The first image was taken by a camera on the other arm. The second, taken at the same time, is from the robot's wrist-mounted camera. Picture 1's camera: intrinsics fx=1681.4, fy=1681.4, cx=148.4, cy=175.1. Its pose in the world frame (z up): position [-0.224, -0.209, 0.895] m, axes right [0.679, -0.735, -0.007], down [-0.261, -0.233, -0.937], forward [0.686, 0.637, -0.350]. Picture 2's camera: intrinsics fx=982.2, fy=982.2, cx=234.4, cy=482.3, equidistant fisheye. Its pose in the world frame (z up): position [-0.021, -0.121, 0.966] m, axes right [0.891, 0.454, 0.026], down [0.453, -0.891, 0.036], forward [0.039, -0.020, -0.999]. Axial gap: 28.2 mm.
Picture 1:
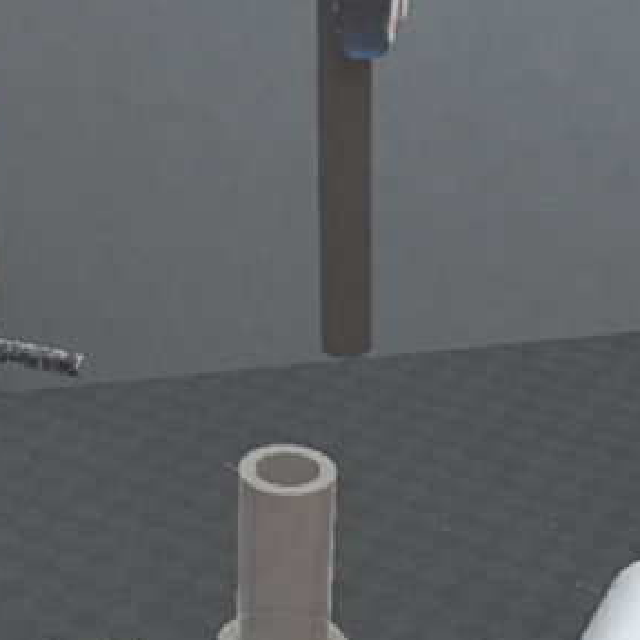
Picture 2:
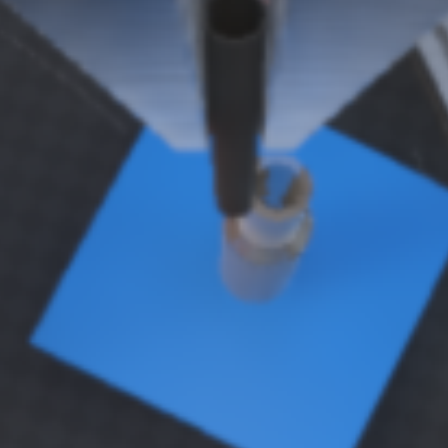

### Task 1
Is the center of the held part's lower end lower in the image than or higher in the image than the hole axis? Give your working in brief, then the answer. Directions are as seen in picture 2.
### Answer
Tip at (234, 199), hole at (277, 186)
Gap along the axis ≈ 28.2 mm
Pushed straight in, it lands at (231, 231)
Its miss has a component of 45.1 px toward the bottom of the picture
Scale that way ≈ 4.38 px/mm
Offset = 45.1 / 4.38 = 10.3 mm
Final answer: lower

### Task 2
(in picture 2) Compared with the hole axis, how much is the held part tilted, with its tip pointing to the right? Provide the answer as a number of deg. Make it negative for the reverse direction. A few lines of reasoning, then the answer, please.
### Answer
Tip at (234, 199)
50 mm back along its center line: (234, 100)
If it were straight, that would be at (244, 112)
The difference has a component of 9.2 px to the left
At about 7.12 px/mm, that's 9.2 / 7.12 = 1.3 mm
Its upper end leans asin(1.3 / 50) = 1° that way, so its tip points to the right
Final answer: 1

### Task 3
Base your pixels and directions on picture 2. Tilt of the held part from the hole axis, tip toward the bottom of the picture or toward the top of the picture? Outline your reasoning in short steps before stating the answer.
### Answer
Tip at (234, 199)
50 mm back along its center line: (234, 100)
If it were straight, that would be at (244, 112)
The difference has a component of 11.8 px toward the top of the picture
At about 6.54 px/mm, that's 11.8 / 6.54 = 1.8 mm
Its upper end leans asin(1.8 / 50) = 2° that way, so its tip points toward the bottom of the picture
Final answer: down
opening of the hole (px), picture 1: (287, 469)
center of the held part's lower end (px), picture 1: (345, 346)
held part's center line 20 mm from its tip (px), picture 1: (345, 223)
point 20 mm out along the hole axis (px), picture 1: (290, 358)
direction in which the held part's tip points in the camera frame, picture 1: [0.05, 0.93, 0.36]
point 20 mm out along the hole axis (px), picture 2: (284, 161)
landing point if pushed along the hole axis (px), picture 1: (339, 510)
